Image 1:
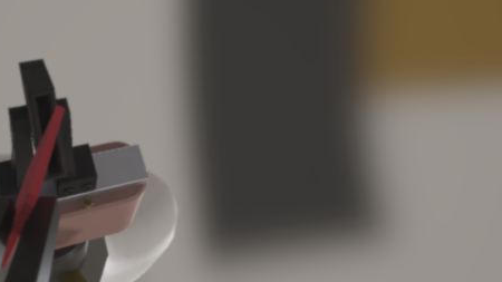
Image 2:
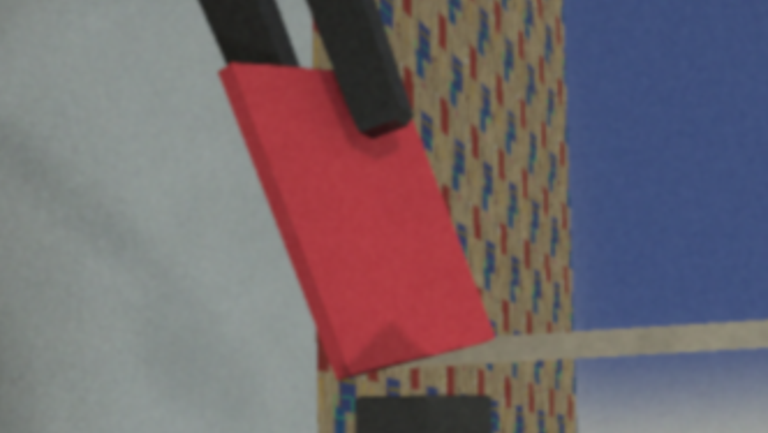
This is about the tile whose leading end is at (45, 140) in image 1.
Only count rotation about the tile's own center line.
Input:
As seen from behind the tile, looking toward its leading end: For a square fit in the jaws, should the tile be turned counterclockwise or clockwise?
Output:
Counterclockwise
